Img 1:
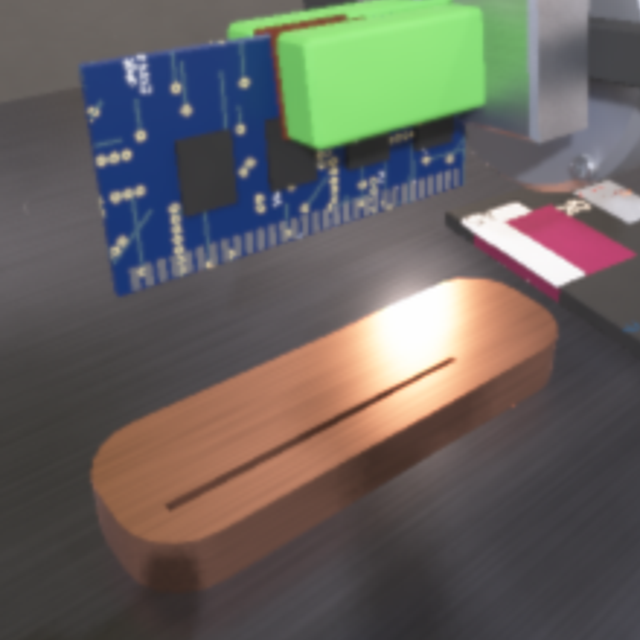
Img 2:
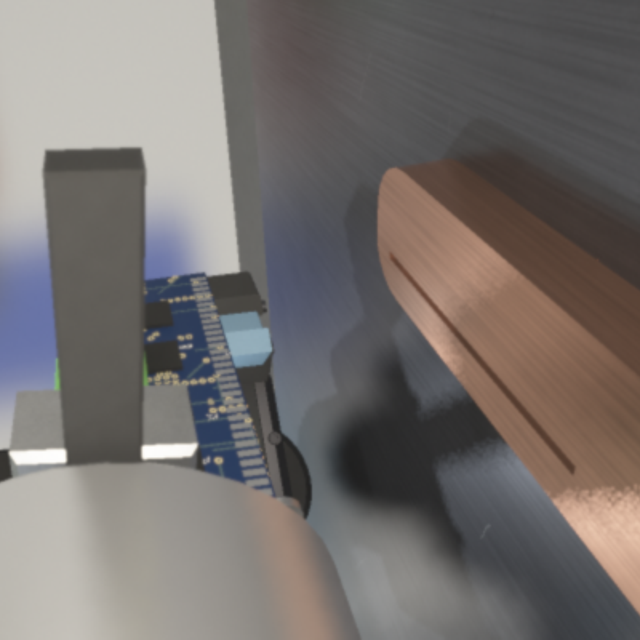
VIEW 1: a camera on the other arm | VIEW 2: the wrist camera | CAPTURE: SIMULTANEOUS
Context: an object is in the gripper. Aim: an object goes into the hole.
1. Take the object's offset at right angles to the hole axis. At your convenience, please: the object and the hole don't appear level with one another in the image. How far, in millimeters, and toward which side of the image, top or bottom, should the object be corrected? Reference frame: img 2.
Toward the bottom, 2 mm
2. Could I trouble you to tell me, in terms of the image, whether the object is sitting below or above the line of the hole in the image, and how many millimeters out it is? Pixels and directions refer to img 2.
Above, 2 mm
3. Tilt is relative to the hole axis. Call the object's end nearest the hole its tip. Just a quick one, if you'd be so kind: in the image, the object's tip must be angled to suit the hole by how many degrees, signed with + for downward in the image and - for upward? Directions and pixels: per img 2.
-1.8°
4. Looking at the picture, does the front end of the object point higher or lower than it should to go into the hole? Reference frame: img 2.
lower
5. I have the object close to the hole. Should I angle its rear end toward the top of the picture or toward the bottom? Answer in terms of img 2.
Bottom
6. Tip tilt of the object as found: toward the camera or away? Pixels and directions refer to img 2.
As found, the tip is tilted 1.7° away from the camera.
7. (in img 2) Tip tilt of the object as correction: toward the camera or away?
As correction, the tip should be tilted 1.7° toward the camera.
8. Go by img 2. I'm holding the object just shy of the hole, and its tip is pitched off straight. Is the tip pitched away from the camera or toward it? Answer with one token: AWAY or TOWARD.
AWAY
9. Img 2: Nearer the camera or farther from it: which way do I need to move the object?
Nearer the camera.
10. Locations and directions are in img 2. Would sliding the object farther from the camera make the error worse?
Yes
